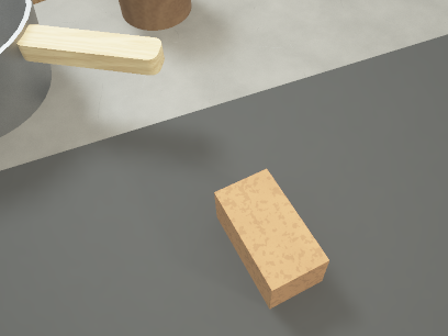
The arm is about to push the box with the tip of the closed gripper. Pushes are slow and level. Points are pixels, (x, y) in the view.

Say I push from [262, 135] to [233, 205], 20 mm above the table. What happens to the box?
It slides, and turns counterclockwise by about 20° (seen from above).
